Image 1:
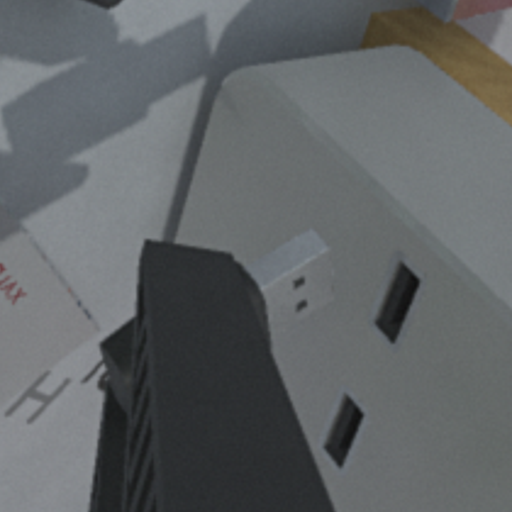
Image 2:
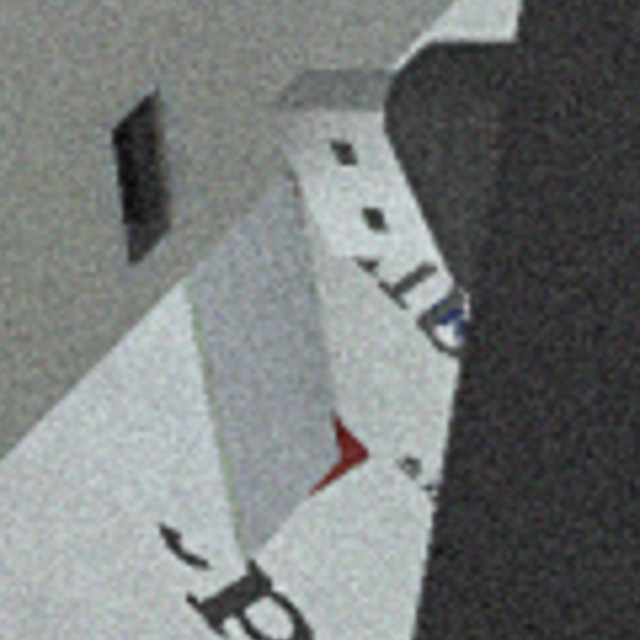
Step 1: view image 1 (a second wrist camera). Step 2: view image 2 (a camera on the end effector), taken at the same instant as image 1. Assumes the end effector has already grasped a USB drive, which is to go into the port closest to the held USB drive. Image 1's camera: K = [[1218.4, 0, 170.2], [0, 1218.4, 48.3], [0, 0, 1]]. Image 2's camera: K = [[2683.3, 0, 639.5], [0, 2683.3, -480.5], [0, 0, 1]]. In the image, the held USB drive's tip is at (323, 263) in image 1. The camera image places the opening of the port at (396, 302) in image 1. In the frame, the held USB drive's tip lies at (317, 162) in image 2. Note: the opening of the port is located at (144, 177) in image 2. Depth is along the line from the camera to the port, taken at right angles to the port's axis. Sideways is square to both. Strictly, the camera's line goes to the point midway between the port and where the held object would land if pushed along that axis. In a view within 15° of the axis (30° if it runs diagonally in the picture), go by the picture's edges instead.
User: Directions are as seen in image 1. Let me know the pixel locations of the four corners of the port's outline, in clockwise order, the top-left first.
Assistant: (399, 258), (421, 280), (394, 345), (373, 322)
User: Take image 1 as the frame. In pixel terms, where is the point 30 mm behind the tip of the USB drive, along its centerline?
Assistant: (140, 373)
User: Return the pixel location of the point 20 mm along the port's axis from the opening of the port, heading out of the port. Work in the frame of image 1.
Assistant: (285, 336)
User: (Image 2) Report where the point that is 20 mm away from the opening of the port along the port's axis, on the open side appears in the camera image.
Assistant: (397, 295)
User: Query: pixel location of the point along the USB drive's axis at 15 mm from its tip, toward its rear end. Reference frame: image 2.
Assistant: (488, 169)
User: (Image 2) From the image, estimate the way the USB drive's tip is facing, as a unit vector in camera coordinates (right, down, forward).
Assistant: [-0.79, 0.11, 0.61]
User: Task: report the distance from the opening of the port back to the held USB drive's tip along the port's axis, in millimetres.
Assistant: 7.5 mm
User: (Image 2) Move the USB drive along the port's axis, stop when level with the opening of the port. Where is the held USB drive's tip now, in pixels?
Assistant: (228, 122)
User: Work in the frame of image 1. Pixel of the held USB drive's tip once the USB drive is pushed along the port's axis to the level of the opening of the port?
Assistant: (363, 252)
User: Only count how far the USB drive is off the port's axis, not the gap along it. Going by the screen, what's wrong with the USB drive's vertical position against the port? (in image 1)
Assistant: It's high
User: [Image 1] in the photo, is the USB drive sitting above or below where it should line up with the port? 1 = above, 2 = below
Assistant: 1
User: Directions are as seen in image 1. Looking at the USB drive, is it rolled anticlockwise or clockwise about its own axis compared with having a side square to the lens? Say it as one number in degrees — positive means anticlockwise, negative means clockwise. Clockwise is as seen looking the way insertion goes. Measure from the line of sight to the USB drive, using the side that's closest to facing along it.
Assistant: 33
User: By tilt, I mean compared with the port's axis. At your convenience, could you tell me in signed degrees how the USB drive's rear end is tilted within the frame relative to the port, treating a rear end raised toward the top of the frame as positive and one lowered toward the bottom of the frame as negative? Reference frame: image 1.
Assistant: -14°
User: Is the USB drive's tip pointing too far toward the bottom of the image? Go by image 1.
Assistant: No
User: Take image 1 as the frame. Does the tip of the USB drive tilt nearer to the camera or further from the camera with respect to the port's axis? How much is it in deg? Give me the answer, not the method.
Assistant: nearer, 19 degrees
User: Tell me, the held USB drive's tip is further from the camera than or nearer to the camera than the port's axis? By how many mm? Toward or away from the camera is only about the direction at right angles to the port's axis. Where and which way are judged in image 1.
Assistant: further, 3.7 mm
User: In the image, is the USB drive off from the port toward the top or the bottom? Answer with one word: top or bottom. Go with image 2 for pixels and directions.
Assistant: top
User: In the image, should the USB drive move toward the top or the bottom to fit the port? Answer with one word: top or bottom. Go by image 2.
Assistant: bottom
